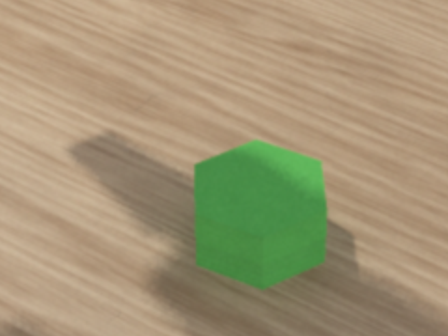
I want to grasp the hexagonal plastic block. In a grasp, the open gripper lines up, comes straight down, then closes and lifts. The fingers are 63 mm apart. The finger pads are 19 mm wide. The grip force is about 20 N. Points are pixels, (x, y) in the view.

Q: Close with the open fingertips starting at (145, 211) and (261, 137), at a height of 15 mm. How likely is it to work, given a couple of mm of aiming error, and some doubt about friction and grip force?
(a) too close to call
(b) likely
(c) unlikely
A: a
